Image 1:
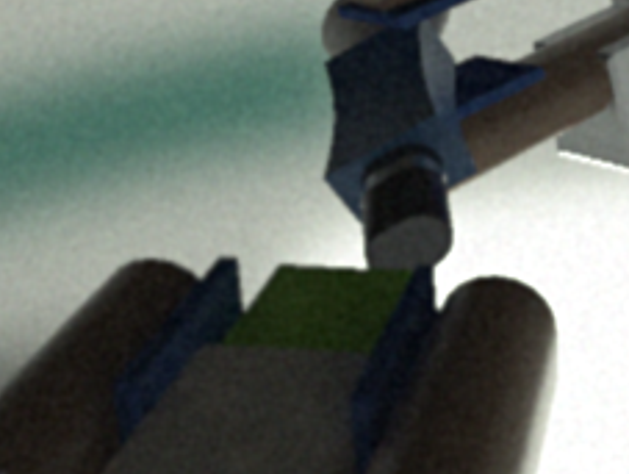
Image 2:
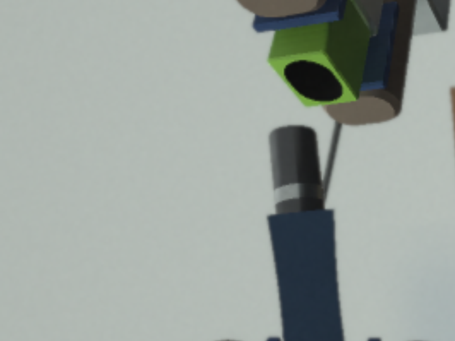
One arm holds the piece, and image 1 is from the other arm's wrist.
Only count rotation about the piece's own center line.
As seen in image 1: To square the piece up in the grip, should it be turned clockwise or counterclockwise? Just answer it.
clockwise
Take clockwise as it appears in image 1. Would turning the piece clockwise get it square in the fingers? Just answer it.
yes
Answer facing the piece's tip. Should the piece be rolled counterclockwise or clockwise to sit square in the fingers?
clockwise
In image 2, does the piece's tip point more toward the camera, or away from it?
away
